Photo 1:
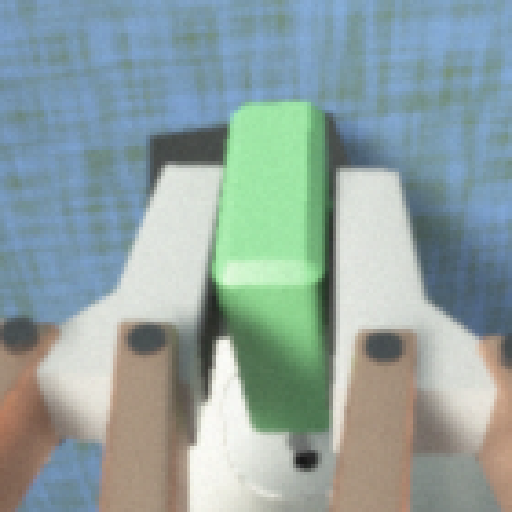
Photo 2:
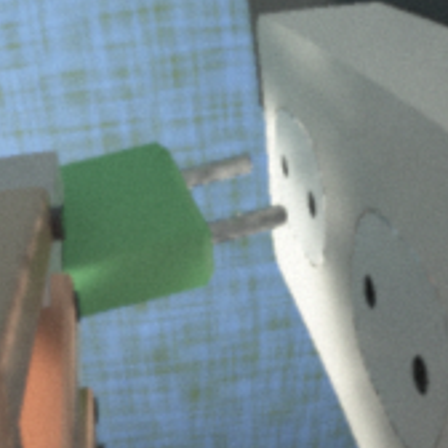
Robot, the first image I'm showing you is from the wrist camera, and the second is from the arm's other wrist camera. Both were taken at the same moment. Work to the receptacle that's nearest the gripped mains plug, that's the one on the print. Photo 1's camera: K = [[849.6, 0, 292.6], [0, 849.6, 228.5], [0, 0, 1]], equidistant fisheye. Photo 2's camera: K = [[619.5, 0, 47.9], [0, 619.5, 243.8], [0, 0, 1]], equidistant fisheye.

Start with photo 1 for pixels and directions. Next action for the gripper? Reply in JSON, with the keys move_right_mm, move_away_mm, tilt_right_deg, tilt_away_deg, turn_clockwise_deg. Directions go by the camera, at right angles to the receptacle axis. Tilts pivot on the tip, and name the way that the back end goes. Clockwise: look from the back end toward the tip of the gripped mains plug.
{"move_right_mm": -0.8, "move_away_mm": 0.4, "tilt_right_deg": 1, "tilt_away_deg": 7, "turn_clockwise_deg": -11}
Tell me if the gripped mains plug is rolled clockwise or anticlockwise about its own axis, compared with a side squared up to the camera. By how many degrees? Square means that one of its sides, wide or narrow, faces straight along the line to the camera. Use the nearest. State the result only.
8° clockwise
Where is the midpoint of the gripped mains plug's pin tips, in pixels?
[301, 399]
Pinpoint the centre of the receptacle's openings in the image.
[298, 419]
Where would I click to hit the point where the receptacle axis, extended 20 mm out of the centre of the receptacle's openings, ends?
[292, 350]
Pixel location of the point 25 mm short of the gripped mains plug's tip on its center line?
[290, 320]
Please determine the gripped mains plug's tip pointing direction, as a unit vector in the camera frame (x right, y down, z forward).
[0.08, 0.67, 0.73]
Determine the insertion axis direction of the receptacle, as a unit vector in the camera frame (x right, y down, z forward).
[0.06, 0.76, 0.64]
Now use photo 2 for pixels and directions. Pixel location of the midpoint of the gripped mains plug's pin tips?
[266, 186]
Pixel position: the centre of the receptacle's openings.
[297, 184]
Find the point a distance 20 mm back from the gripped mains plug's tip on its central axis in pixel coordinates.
[171, 210]
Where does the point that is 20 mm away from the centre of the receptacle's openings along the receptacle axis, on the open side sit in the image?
[201, 199]
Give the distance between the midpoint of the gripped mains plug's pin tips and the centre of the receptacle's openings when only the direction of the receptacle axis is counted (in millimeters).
7
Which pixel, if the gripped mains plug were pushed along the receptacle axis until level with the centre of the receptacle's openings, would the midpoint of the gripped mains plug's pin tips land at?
[297, 181]
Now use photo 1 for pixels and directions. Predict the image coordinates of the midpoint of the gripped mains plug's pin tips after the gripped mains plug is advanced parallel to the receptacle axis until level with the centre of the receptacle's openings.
[303, 420]
